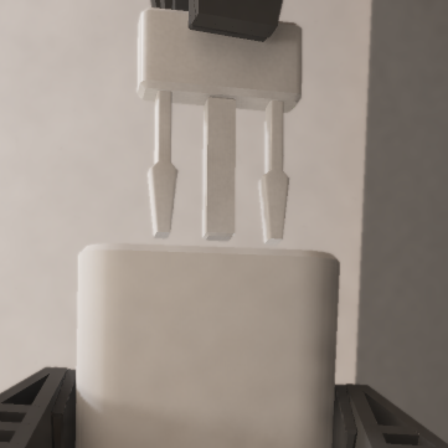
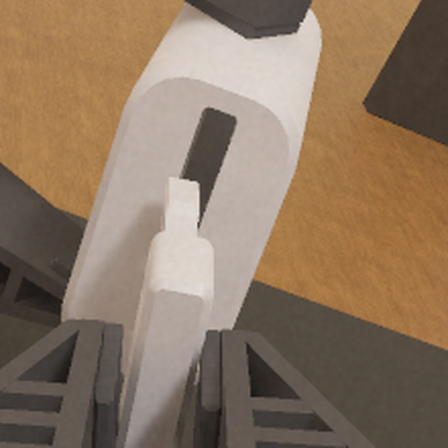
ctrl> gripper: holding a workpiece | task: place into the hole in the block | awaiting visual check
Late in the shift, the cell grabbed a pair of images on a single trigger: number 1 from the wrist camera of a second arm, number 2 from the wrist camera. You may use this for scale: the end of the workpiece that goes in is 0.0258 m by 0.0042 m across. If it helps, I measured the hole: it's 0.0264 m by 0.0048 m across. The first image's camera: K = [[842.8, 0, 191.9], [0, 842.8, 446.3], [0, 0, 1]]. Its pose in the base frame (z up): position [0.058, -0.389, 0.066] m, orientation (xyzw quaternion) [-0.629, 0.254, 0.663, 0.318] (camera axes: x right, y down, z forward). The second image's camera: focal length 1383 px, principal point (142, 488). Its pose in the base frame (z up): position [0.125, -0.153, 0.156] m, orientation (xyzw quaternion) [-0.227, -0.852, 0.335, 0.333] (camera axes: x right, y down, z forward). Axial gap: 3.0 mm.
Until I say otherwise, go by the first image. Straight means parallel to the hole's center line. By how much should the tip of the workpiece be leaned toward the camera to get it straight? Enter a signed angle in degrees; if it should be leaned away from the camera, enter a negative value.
-7°
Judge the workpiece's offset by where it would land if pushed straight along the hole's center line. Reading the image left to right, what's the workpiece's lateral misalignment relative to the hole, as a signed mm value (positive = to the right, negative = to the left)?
+8 mm
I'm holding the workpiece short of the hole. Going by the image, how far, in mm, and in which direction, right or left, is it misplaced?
8 mm, right
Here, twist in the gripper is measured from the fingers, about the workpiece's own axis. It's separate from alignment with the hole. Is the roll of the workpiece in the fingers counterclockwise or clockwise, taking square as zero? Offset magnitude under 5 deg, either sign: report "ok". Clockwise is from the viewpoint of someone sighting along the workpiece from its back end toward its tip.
Clockwise
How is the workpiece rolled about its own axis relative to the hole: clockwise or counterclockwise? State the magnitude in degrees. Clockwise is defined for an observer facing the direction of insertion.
Counterclockwise, 8 deg
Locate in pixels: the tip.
(218, 238)
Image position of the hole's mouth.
(176, 254)
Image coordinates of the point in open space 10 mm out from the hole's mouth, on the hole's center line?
(177, 197)
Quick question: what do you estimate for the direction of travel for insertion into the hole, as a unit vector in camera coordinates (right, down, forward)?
[-0.03, 1.00, 0.09]
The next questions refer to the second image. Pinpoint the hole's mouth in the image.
(189, 203)
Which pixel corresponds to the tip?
(167, 260)
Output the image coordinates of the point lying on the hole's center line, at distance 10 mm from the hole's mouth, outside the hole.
(179, 229)
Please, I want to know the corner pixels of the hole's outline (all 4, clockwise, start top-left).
(204, 104), (239, 117), (175, 293), (142, 282)
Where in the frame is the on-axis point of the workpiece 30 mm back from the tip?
(160, 363)
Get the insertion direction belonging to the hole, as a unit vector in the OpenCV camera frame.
[0.16, -0.52, 0.84]
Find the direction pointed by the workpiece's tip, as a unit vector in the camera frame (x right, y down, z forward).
[0.04, -0.54, 0.84]
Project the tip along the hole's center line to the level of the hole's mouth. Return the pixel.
(170, 252)
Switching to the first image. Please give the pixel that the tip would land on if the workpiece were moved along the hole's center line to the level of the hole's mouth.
(217, 255)
